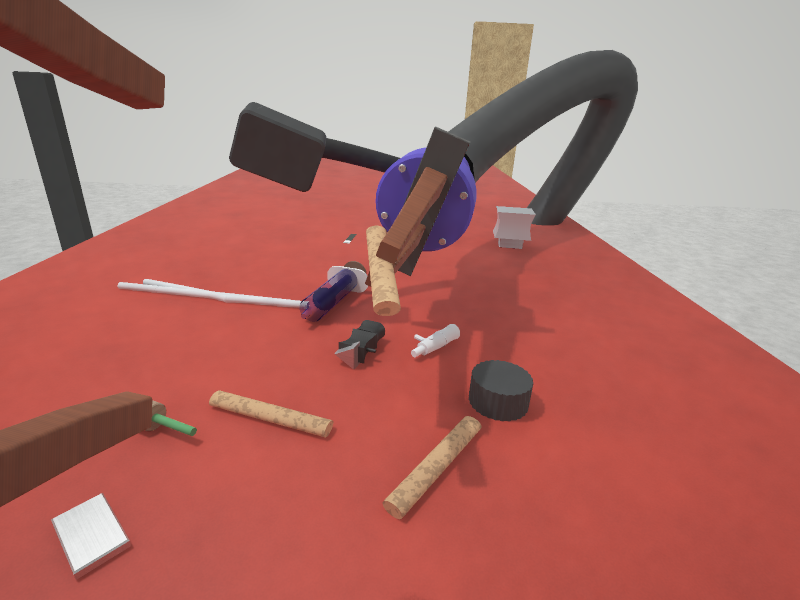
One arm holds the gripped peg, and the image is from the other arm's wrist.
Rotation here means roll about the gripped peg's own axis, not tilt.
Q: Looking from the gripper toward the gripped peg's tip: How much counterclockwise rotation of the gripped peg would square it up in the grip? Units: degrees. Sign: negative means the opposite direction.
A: 17
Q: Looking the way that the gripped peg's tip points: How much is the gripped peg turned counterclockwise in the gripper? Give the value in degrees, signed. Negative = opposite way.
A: -17
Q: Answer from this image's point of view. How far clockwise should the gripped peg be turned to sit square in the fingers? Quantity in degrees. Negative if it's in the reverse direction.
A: 17
